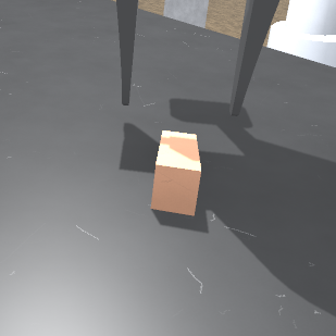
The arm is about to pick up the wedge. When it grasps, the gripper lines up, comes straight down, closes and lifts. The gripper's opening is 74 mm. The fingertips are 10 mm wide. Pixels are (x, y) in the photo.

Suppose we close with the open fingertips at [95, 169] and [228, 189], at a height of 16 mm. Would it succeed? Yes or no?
Yes
